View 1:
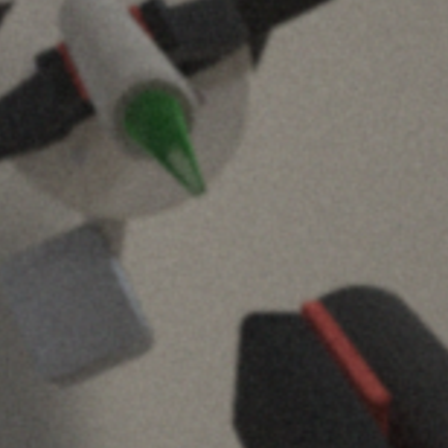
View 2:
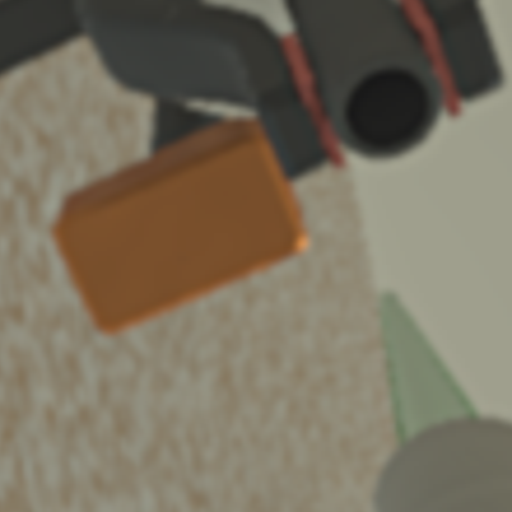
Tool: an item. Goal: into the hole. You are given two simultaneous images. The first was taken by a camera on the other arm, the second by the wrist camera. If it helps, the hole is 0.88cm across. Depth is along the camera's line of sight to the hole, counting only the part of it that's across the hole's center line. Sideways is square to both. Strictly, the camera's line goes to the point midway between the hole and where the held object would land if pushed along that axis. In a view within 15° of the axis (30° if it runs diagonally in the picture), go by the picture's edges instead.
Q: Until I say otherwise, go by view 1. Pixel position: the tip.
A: (198,191)
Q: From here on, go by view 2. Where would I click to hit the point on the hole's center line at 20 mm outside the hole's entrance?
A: (425,191)
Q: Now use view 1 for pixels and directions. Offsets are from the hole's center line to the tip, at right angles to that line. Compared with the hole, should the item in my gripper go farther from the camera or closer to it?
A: It should go farther from the camera.
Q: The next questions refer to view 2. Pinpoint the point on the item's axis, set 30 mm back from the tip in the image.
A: (460,485)
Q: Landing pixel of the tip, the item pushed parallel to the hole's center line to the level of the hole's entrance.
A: (334,158)
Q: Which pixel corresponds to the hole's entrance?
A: (387,108)
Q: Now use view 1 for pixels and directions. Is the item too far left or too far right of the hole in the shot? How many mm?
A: Left, 4 mm
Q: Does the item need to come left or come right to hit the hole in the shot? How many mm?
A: Right, 4 mm
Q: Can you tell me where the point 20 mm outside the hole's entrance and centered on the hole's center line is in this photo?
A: (284,251)
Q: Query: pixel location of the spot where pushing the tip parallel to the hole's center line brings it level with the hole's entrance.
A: (278,315)
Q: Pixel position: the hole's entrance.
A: (352,343)
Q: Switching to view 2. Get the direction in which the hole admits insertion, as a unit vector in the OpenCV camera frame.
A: [-0.02, -0.60, 0.80]
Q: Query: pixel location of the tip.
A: (387,299)
